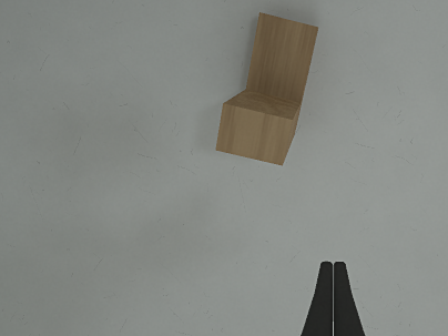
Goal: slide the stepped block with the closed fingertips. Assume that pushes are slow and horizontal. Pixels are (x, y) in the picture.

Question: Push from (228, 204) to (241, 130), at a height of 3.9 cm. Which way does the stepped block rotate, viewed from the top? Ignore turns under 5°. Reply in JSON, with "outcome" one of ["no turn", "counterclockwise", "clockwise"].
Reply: {"outcome": "clockwise"}
